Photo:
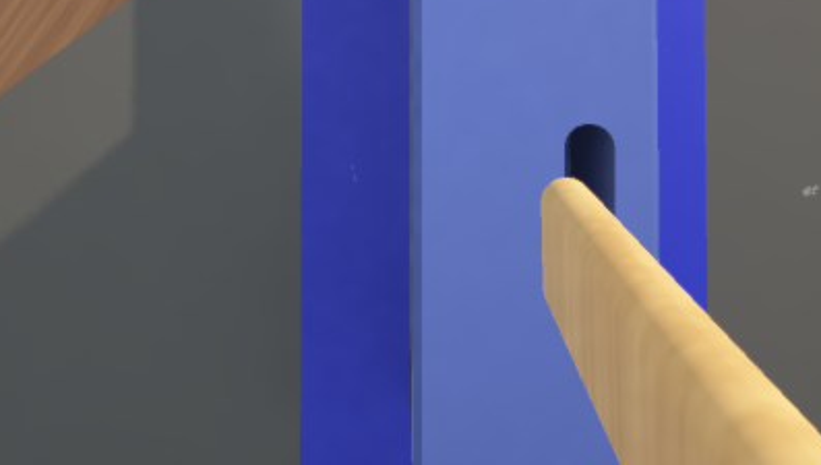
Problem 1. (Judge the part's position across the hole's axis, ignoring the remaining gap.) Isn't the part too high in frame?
No
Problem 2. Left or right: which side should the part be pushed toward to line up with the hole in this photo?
right
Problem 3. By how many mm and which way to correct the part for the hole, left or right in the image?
8.7 mm right
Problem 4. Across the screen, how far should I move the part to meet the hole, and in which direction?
8.7 mm to the right
